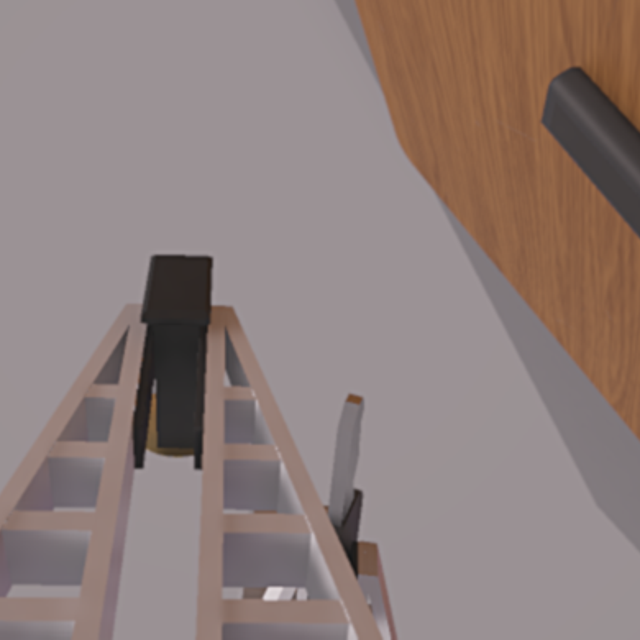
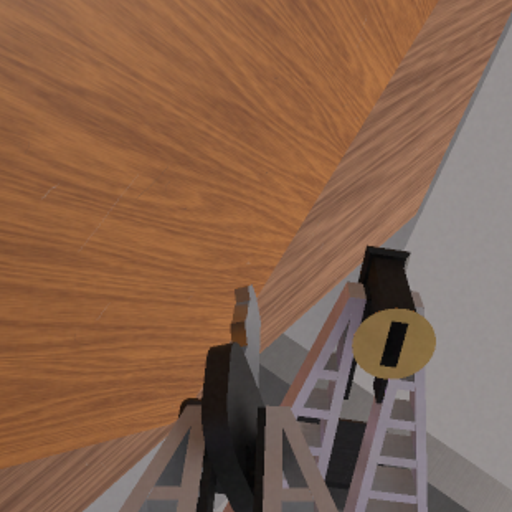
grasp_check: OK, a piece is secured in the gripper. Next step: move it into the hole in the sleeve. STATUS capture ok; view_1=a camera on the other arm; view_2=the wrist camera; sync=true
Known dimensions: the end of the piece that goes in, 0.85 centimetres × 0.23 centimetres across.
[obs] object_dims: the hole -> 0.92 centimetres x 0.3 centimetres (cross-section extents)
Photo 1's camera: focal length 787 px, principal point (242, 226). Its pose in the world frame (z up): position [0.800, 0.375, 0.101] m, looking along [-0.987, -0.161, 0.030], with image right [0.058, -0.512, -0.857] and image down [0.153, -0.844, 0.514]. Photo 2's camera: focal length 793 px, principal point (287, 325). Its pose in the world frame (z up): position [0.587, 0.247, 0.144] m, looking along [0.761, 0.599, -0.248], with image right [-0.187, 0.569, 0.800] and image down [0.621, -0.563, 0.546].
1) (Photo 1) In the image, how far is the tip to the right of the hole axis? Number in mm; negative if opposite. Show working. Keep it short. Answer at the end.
Tip at (354, 399), hole at (179, 420)
Gap along the axis ≈ 1.4 mm
Pushed straight in, it lands at (355, 392)
Its miss has a component of 173.1 px to the right
Scale that way ≈ 6.7 px/mm
Offset = 173.1 / 6.7 = 25.8 mm
Final answer: 25.8
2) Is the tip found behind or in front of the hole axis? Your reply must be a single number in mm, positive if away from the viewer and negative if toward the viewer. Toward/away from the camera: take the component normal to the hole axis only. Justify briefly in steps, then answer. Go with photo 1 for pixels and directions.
Tip at (354, 399), hole at (179, 420)
Gap along the axis ≈ 1.4 mm
Pushed straight in, it lands at (355, 392)
Its miss has a component of 41.9 px away from the viewer
Scale that way ≈ 4.52 px/mm
Offset = 41.9 / 4.52 = 9.3 mm
Final answer: 9.3
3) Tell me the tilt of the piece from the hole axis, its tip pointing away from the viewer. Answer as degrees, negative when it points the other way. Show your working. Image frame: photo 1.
Tip at (354, 399)
20 mm back along its center line: (341, 504)
If it were straight, that would be at (342, 491)
The difference has a component of 13.9 px toward the viewer
At about 4.71 px/mm, that's 13.9 / 4.71 = 3.0 mm
Its rear end leans asin(3.0 / 20) = 9° that way, so its tip points away from the viewer
Final answer: 9
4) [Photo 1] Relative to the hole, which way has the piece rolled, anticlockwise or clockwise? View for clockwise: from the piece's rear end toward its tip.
Anticlockwise
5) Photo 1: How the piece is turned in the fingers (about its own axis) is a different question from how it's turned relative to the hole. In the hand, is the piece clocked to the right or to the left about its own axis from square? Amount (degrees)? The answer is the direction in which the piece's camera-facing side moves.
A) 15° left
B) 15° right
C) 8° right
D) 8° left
A
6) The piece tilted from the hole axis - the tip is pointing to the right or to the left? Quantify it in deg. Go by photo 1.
Right, 1°
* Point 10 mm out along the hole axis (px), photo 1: (180, 471)
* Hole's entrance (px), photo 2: (393, 344)
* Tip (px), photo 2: (247, 291)
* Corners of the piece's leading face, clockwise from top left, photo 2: (238, 287), (251, 284), (256, 296), (242, 299)
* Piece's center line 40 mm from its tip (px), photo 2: (235, 483)
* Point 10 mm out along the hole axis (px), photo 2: (401, 377)
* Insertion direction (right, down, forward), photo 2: [0.00, -0.51, 0.86]
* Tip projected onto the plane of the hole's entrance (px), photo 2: (247, 287)
